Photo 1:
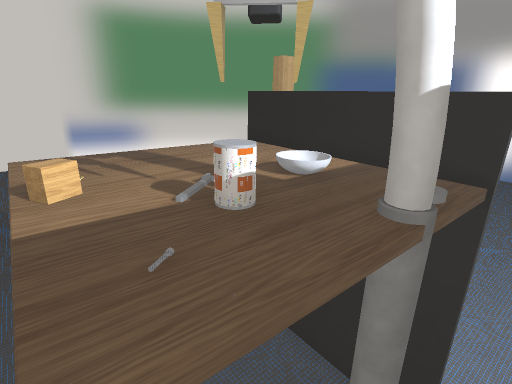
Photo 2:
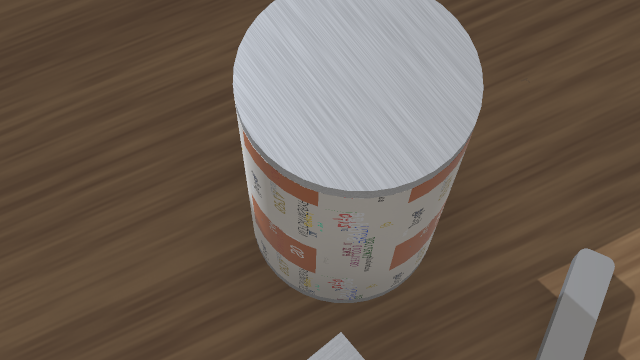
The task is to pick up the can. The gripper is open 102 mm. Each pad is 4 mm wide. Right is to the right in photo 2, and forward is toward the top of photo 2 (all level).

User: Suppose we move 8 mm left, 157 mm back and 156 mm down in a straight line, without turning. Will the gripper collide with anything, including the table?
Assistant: No.
